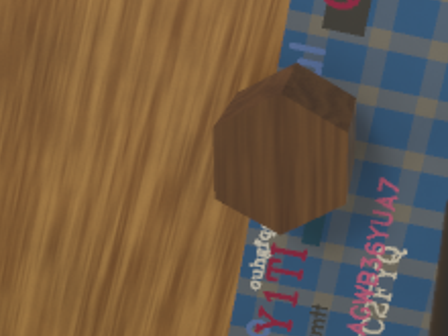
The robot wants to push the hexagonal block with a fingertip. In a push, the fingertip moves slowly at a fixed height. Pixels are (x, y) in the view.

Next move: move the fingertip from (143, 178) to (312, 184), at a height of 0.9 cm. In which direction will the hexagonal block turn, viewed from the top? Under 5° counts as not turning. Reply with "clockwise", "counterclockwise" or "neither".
counterclockwise
